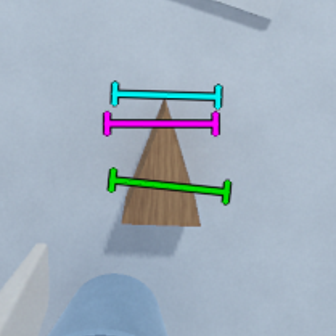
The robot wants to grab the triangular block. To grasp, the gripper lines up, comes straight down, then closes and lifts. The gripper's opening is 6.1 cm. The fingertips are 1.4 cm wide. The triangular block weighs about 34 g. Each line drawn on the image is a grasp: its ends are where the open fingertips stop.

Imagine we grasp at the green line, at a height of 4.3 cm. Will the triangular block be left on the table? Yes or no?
Yes
